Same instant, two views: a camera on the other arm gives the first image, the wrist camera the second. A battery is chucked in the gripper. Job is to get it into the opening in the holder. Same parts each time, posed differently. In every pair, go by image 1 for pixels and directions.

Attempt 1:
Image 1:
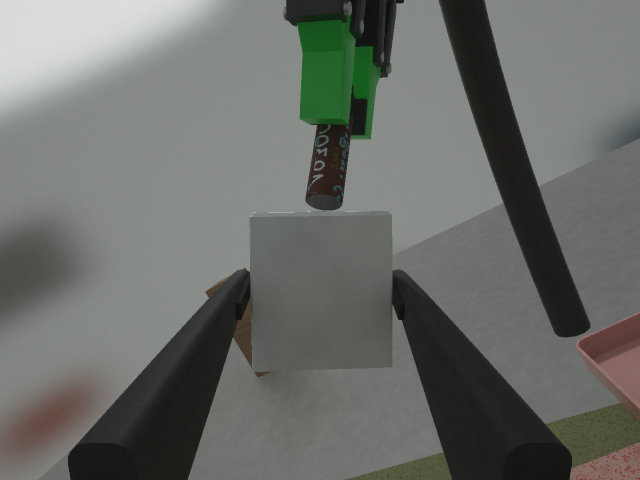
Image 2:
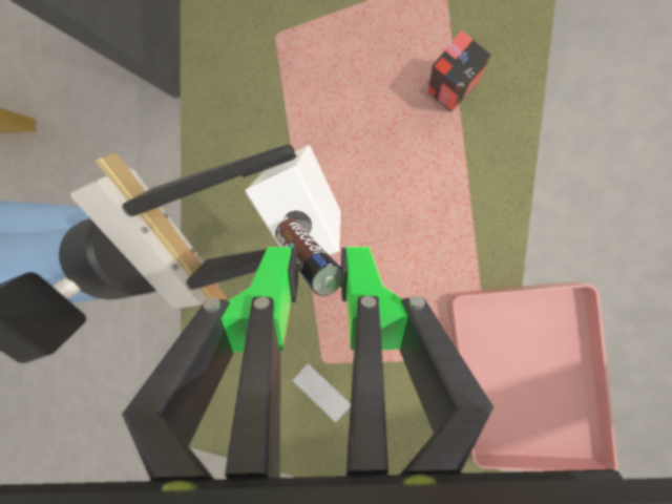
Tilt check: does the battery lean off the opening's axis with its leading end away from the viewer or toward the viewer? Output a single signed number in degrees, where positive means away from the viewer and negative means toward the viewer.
-27

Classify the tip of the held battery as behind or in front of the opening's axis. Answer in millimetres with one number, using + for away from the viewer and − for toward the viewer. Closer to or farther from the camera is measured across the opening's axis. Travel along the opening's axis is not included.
-5.0
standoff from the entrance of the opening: 3.4 mm

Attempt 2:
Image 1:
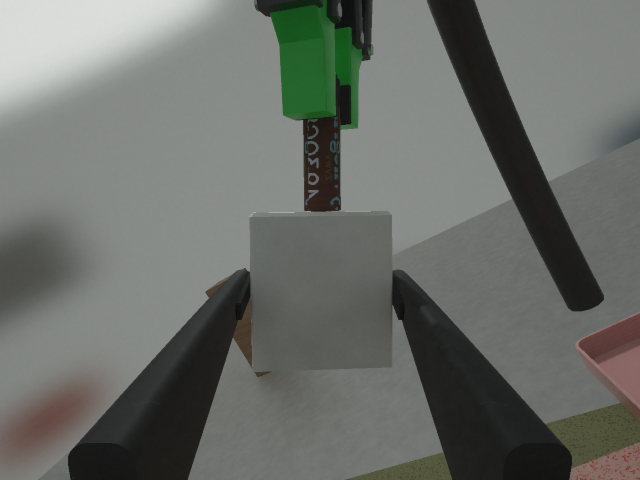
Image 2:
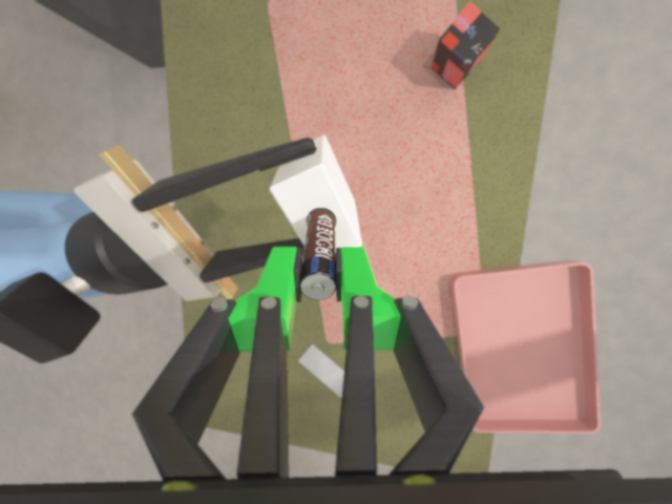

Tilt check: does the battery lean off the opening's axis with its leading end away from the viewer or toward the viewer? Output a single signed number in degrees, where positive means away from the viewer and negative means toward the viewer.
0

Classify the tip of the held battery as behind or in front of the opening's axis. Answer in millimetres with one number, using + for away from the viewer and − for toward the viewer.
-0.1
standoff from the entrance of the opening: 0.2 mm
